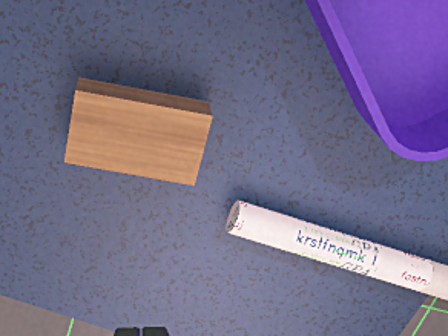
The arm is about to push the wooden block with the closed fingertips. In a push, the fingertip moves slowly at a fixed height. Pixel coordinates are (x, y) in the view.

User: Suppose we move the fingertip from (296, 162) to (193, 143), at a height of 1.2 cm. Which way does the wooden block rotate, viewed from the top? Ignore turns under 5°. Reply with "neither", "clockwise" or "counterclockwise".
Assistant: neither
